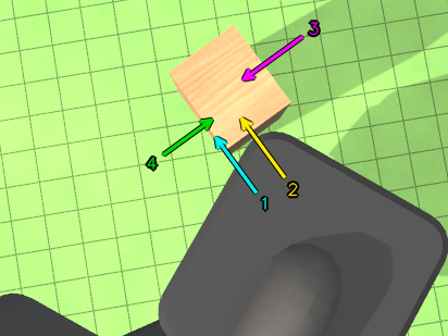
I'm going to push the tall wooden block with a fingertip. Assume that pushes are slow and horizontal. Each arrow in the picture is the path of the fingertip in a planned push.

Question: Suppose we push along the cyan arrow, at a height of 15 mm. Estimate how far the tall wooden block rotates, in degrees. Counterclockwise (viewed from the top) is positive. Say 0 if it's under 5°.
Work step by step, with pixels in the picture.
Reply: The push goes from (255, 192) to (216, 138).
In the picture, it goes mostly up.
The center of mass is at (229, 97). Projected to the push's height, it's at (229, 102).
The push's line passes left of the center of mass.
Pushing up, left of the center of mass, turns it clockwise.
Answer: -34
